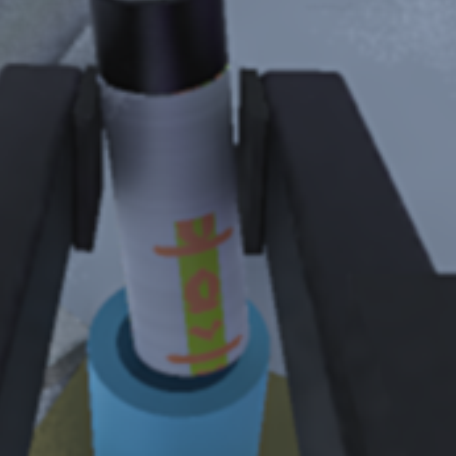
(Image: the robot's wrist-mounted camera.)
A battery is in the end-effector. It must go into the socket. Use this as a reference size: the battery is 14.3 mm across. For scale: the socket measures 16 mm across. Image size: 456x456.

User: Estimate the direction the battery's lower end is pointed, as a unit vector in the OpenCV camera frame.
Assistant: [0.07, 0.92, 0.38]
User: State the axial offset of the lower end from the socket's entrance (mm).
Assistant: 3
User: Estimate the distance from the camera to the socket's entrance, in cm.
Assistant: 15.6 cm
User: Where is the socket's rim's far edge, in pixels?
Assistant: (181, 294)
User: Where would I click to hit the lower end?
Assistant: (191, 339)
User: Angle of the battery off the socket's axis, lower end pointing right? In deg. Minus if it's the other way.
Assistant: 6.3
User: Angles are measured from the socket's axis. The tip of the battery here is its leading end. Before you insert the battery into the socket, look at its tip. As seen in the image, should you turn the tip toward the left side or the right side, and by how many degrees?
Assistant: The left side, 6.3 degrees
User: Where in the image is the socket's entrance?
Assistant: (179, 342)
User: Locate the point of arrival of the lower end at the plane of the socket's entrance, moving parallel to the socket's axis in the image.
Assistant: (191, 351)
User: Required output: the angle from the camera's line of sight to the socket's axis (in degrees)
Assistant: 36.6
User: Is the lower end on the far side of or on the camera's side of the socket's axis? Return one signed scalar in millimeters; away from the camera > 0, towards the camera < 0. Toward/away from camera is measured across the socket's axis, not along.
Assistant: -1
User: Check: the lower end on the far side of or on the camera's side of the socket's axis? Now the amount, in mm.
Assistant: 1 mm to the camera's side
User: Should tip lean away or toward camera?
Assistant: away
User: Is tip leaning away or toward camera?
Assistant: toward
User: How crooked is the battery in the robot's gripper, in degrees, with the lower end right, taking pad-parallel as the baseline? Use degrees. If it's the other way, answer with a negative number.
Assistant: 6.0
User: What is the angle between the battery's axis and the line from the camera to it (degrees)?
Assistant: 49.0
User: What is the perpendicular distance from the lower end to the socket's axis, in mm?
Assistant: 2
